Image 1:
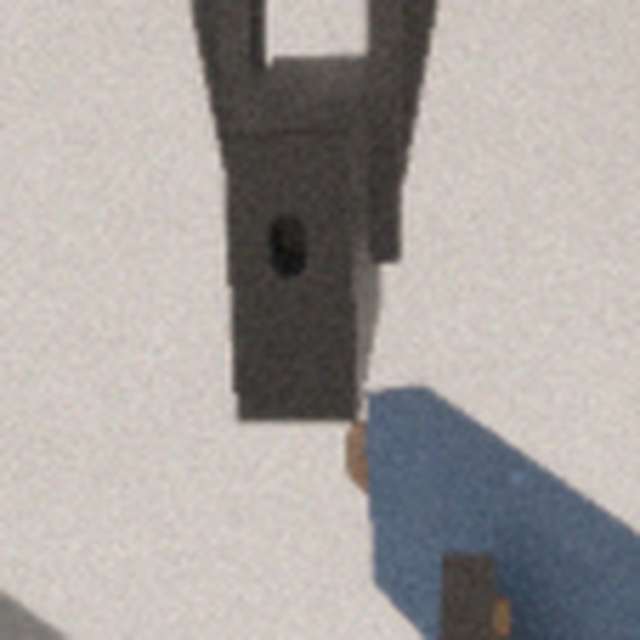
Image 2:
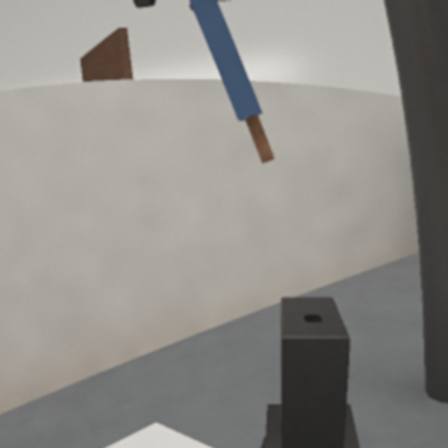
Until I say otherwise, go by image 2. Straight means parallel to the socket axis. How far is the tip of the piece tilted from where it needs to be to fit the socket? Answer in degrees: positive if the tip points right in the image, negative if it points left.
+20.1°
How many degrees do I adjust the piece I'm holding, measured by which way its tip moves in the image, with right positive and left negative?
-20.1°
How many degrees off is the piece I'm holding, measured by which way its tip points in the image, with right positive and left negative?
20.1°
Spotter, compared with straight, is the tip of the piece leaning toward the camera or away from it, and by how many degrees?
Away from the camera, 6.5°
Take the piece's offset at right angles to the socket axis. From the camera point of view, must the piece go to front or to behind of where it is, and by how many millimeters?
To front, 8.2 mm
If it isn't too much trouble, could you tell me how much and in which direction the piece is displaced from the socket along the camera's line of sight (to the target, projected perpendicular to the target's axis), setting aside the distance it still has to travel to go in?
8.2 mm away from the camera
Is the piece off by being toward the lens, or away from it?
Away from the lens, 8.2 mm.
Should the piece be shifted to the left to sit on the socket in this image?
No
